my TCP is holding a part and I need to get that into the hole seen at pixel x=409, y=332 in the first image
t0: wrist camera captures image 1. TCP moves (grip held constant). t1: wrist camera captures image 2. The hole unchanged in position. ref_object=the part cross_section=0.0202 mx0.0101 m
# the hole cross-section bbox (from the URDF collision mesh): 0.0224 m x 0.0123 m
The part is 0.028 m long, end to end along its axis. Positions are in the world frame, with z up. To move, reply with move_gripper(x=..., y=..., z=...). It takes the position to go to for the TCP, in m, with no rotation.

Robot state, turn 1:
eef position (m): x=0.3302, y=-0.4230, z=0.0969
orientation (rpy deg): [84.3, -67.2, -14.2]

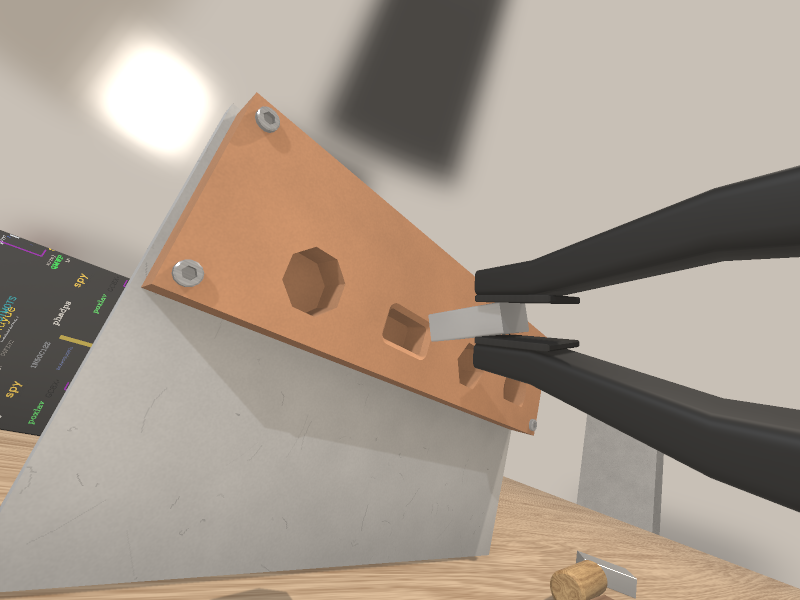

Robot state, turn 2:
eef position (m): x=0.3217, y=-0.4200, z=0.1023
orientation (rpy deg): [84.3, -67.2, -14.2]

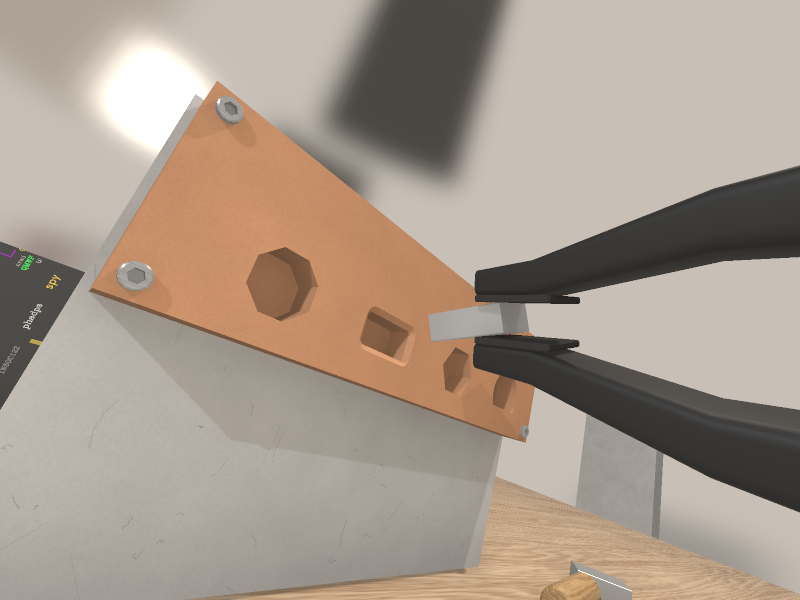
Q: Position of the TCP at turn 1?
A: x=0.3302, y=-0.4230, z=0.0969

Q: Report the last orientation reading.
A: [84.3, -67.2, -14.2]

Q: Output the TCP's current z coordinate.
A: 0.1023 m
